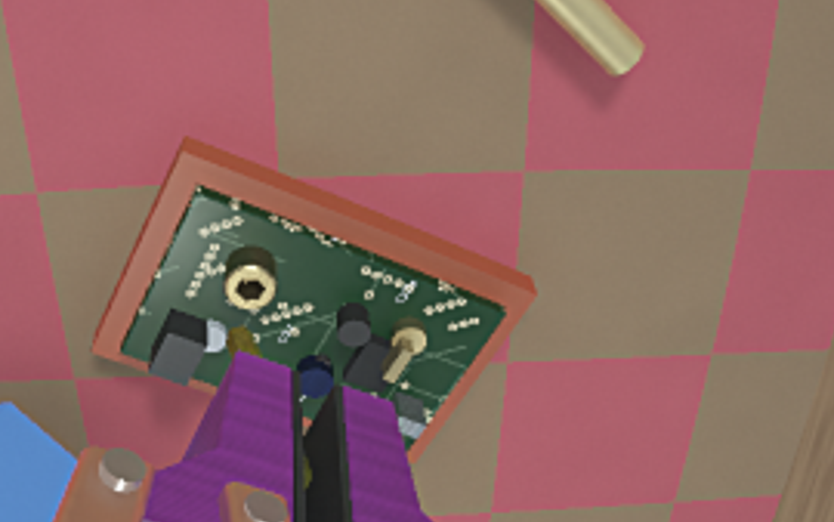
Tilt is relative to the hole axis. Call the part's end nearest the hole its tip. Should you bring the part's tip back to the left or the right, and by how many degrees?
The right, 11.5°

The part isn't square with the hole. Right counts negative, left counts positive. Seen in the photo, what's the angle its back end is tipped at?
-11.5°

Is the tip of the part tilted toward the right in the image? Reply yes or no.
no

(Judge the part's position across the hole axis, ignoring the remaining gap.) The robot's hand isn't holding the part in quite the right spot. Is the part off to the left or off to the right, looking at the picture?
It's off to the left.

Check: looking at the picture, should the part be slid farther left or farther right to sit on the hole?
Farther right

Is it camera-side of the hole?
No.
